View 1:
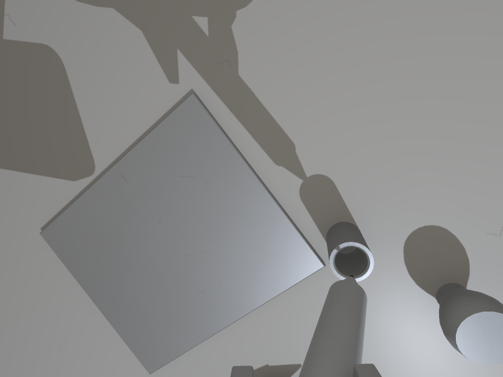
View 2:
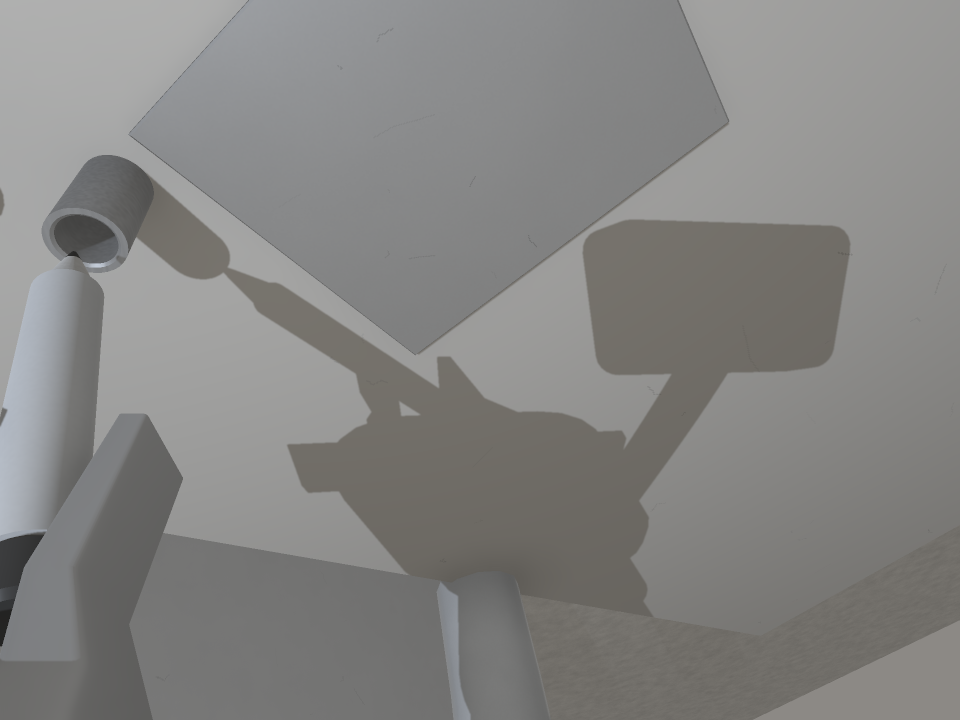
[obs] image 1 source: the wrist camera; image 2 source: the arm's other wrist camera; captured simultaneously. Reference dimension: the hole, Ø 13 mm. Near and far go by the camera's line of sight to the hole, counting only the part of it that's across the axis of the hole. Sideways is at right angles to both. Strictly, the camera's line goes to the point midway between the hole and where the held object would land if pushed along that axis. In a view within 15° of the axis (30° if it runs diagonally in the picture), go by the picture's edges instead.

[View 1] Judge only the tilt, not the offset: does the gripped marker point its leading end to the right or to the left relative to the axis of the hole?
right
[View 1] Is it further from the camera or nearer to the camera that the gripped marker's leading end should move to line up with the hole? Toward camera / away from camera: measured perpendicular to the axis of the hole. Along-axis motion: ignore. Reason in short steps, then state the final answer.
View 1: leading end at (351, 276), hole at (351, 262)
View 2: leading end at (74, 253), hole at (86, 241)
Let g be the gap along the axis, d the offset away from view 1's camera, and s the offset to the right in view 1
s ≈ -1.4 mm
In view 1 it looks 5.1 mm out along the axis: 0.4 g + 0.91 d + 0.01 s = 5.1
In view 2 it looks 3.5 mm out along the axis: 0.59 g - 0.4 d + 0.71 s = 3.5
Solving: g = 8.8 mm, d = 1.8 mm
Answer: nearer
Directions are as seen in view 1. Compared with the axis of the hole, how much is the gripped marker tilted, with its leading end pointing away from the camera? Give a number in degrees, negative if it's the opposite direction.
4
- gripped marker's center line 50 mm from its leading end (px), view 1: (332, 366)
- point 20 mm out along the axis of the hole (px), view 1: (358, 286)
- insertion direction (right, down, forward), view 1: [0.19, -0.17, 0.97]
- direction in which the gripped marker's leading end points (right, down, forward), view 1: [0.39, -0.15, 0.91]
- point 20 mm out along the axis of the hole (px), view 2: (58, 290)
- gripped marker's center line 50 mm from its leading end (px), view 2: (51, 406)
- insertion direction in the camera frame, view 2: [-0.20, -0.66, 0.72]
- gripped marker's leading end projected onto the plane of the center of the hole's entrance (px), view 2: (85, 233)
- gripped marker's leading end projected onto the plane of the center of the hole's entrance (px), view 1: (349, 266)
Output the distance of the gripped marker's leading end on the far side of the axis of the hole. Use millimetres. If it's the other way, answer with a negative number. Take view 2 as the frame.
-2.0
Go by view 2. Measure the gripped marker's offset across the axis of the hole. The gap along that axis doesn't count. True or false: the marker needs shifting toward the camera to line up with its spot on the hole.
False
